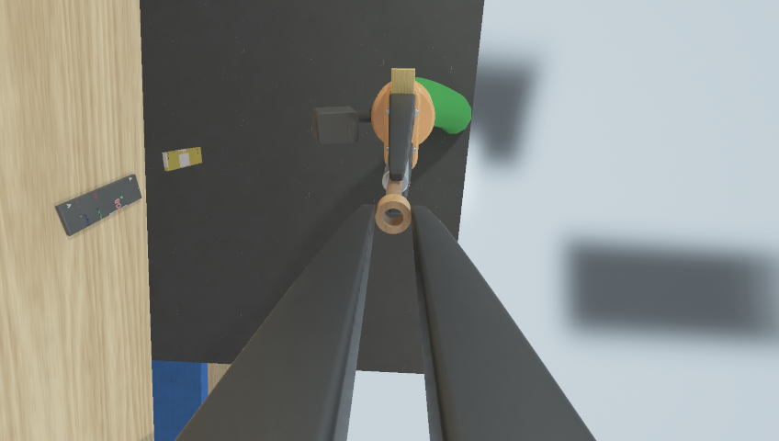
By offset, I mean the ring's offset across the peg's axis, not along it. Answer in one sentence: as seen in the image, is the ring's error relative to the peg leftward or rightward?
Its error is rightward.
